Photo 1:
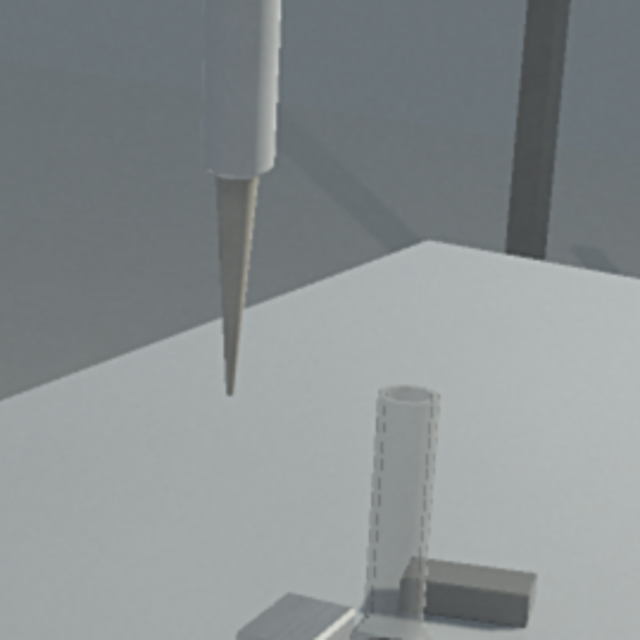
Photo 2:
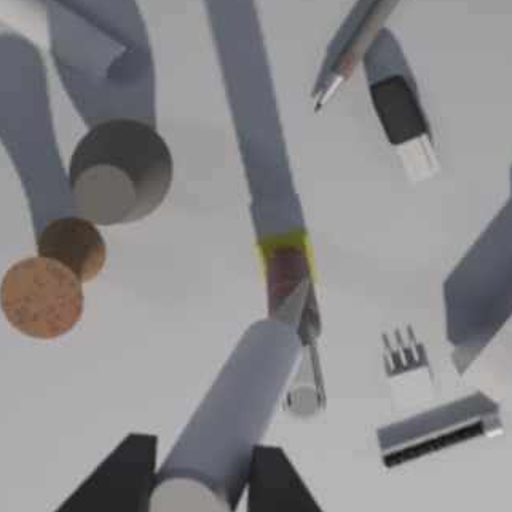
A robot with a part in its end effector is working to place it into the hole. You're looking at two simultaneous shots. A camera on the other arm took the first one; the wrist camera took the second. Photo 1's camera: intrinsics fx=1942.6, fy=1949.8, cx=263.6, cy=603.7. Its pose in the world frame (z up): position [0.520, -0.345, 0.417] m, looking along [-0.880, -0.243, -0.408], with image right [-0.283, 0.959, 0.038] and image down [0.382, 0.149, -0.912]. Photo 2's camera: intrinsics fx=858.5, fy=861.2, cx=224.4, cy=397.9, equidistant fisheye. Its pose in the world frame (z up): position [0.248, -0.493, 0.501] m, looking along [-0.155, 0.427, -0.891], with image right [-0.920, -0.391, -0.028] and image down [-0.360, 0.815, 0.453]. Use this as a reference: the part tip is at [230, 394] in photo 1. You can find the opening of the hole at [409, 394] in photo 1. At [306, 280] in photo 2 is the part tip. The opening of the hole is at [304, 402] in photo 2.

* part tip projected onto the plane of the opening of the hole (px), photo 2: [306, 279]
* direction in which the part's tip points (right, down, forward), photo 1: [-0.04, 0.80, 0.59]
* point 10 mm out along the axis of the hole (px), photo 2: [306, 421]
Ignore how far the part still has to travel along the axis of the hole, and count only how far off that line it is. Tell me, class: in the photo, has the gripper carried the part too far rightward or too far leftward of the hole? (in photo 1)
It has carried it too far leftward.
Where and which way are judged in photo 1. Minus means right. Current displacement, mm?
31.4 mm
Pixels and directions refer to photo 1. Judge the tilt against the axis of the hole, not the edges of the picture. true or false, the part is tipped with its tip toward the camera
false
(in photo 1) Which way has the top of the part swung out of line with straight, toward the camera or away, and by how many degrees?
Toward the camera, 12°
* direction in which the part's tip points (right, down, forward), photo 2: [0.24, -0.42, 0.88]
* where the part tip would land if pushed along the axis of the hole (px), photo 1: [229, 395]
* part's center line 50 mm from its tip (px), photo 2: [263, 362]
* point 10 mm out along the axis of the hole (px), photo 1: [413, 339]
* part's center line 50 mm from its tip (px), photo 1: [238, 120]
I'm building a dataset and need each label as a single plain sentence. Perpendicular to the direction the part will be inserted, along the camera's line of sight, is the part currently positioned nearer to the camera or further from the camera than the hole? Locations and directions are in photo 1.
It is positioned nearer to the camera.
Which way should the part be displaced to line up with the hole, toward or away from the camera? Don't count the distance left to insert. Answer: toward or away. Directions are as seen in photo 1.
away
